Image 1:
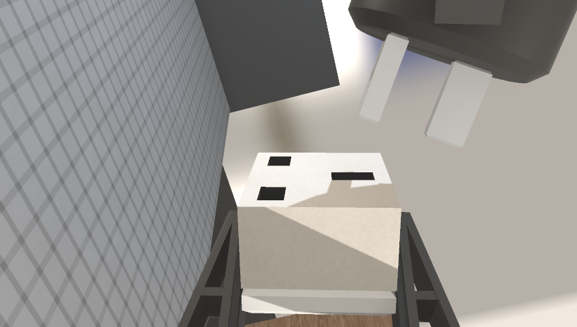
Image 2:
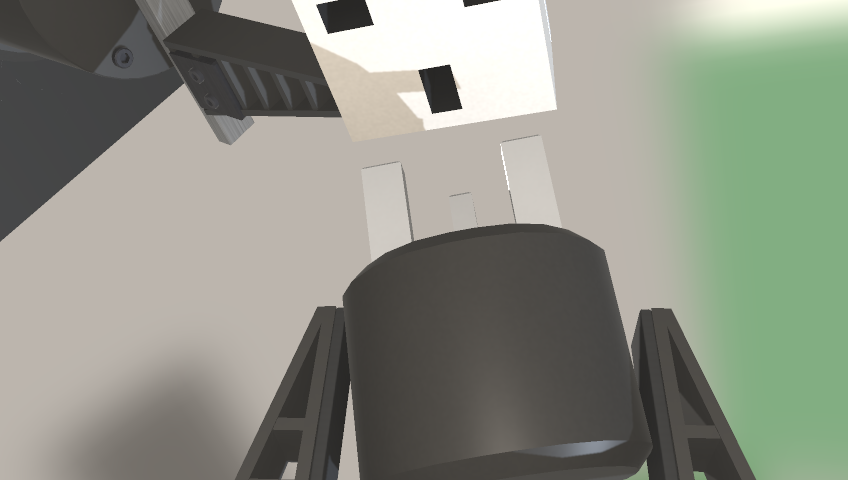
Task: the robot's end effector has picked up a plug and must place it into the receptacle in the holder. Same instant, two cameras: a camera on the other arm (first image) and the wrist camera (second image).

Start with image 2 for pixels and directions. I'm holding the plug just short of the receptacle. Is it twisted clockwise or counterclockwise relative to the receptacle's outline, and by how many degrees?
Clockwise, 6 degrees.

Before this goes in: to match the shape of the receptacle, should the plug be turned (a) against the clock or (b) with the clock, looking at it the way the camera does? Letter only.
a

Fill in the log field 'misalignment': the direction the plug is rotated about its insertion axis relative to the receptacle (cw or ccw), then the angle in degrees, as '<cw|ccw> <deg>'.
cw 6

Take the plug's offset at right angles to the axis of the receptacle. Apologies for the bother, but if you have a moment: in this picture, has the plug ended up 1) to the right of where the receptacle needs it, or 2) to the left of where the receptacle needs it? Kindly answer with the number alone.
1

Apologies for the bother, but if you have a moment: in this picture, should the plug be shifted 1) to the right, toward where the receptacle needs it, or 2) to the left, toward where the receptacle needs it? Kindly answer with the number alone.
2

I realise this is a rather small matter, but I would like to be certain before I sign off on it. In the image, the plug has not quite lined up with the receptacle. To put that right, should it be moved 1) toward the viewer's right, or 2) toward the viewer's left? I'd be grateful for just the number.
2

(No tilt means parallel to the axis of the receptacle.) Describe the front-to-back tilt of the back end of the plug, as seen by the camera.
Leaning away from the camera

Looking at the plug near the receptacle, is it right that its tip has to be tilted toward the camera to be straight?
No

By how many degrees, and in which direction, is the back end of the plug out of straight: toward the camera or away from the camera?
17°, away from the camera

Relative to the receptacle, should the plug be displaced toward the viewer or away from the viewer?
Toward the viewer

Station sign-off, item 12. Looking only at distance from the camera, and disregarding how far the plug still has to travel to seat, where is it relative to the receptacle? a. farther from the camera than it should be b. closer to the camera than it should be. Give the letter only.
a

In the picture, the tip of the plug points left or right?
left
